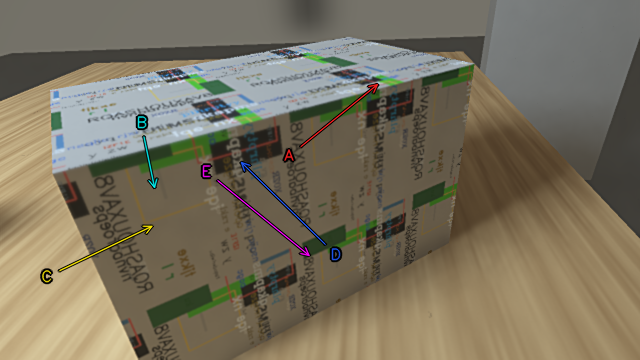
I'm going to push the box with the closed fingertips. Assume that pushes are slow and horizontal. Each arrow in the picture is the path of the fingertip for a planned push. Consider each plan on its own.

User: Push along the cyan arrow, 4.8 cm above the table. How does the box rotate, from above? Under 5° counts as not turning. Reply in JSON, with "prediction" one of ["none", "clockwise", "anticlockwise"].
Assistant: {"prediction": "anticlockwise"}

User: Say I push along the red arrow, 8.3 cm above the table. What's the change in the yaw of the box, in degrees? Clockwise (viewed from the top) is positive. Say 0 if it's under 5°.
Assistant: -16
